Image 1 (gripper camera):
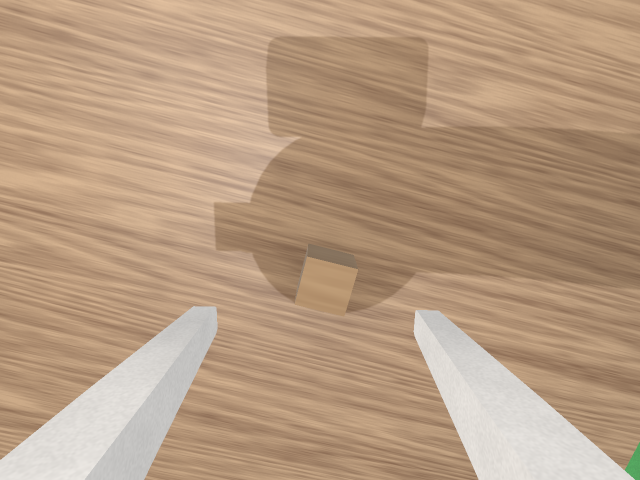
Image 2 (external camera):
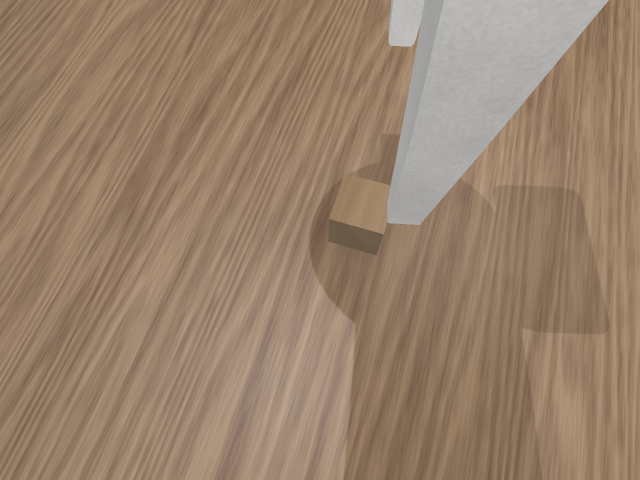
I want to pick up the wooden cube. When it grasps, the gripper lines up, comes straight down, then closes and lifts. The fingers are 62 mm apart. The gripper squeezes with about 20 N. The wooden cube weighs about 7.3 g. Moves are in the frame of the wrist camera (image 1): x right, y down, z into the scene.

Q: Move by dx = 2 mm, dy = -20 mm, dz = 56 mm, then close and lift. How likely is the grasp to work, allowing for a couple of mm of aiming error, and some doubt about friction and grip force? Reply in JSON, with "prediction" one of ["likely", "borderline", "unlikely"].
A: {"prediction": "borderline"}

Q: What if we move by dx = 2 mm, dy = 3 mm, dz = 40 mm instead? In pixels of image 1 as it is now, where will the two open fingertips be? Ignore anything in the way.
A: (247, 305) and (396, 308)

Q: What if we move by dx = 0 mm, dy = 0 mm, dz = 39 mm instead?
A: (242, 299) and (392, 302)

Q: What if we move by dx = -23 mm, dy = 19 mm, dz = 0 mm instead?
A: (143, 378) and (341, 381)

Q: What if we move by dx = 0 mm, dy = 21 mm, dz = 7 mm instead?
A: (222, 376) and (409, 379)

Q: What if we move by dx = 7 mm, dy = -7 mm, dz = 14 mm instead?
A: (246, 289) and (424, 292)

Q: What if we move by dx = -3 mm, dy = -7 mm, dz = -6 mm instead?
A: (201, 298) and (408, 301)

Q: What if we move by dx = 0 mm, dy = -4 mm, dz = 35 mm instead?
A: (239, 290) and (393, 293)
